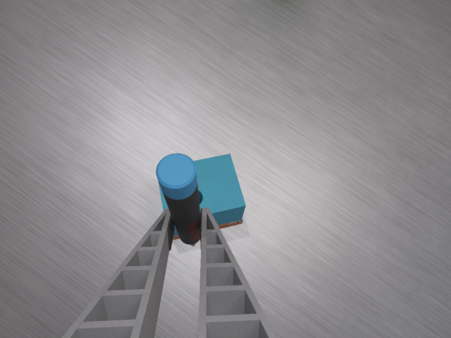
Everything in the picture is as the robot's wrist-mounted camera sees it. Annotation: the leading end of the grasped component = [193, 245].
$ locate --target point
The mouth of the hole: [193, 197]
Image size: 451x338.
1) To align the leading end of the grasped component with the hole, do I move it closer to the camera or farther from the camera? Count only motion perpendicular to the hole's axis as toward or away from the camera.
farther

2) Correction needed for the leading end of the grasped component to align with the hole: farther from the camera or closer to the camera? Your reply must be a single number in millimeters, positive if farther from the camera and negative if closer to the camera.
41

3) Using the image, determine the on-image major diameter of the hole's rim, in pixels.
19 px

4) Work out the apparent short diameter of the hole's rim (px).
18 px

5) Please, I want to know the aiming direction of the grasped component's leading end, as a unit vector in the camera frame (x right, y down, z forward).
[-0.05, 0.46, 0.89]

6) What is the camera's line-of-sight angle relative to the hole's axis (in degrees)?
22.0°

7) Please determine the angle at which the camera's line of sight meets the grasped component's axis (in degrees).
13.1°

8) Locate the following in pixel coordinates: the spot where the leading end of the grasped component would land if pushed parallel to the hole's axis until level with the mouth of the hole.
[193, 245]

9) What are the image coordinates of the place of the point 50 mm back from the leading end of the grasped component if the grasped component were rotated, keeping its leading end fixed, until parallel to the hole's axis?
[189, 228]
